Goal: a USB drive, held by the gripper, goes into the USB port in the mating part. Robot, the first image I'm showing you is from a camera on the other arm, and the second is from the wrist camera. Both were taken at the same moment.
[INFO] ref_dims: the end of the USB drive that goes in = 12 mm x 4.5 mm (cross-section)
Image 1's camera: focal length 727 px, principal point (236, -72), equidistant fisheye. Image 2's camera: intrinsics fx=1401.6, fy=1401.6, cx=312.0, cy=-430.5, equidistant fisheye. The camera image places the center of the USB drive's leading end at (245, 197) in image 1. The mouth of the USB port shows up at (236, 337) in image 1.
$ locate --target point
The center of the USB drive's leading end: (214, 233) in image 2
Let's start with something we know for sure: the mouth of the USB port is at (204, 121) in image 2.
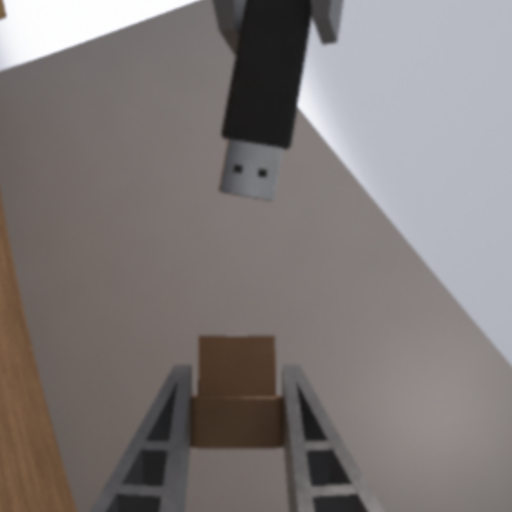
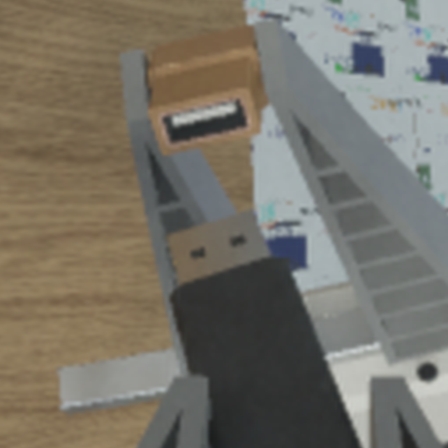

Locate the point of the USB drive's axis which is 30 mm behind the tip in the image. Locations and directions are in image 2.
(264, 387)

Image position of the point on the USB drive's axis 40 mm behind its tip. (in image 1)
(276, 22)

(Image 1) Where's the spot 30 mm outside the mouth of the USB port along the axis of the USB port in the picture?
(236, 203)

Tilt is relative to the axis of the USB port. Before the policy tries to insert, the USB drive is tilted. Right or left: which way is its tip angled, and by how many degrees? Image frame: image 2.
Left, 14 degrees

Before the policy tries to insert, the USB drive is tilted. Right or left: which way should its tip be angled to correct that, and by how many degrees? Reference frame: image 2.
Right, 14 degrees

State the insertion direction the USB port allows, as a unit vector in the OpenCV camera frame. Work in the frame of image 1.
[0.00, 0.82, -0.57]

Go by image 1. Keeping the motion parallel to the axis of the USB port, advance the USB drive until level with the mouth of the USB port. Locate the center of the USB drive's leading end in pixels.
(246, 336)

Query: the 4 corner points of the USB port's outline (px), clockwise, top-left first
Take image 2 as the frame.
(160, 116), (240, 98), (249, 126), (170, 144)

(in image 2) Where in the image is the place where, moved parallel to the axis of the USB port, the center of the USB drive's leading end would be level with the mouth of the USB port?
(223, 138)

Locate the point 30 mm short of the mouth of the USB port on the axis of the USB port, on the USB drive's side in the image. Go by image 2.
(192, 212)

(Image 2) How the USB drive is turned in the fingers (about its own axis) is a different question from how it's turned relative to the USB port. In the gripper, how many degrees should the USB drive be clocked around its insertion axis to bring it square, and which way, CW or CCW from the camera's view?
14° CW

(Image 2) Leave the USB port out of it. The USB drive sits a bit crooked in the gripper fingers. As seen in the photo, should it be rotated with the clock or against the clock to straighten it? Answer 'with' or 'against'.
with

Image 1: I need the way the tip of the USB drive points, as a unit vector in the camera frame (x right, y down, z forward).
[-0.18, 0.91, -0.37]

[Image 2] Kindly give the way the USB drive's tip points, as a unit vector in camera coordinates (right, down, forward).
[-0.25, -0.20, 0.95]

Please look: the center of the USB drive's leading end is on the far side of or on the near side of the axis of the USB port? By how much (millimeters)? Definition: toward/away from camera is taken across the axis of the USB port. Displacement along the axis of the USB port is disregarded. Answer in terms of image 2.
Far side, 2.5 mm

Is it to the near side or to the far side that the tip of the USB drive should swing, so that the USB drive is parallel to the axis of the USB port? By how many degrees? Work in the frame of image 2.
Far side, 8°

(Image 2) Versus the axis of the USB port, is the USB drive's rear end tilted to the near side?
No

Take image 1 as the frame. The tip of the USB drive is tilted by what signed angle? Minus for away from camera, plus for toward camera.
-13°
